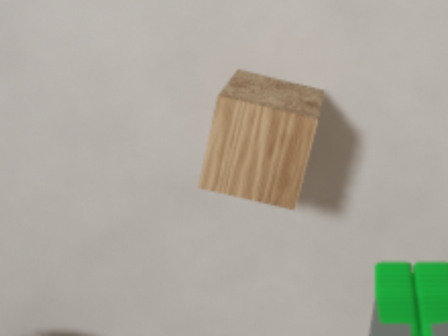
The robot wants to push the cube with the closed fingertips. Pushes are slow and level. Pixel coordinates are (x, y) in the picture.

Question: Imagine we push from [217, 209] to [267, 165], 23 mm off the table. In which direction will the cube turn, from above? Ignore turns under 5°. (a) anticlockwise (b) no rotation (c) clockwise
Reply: a
